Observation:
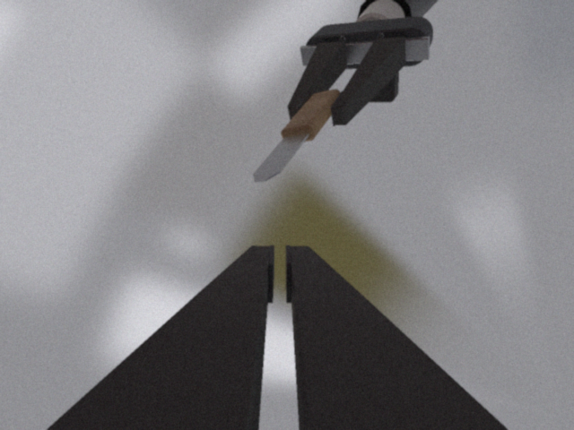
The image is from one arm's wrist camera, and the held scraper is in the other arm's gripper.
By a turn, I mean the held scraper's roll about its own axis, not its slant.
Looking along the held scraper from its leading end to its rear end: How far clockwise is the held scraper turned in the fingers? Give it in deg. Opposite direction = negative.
-12
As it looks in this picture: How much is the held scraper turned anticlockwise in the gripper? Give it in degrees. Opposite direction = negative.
12
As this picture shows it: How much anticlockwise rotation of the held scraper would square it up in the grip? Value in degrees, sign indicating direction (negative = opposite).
-12
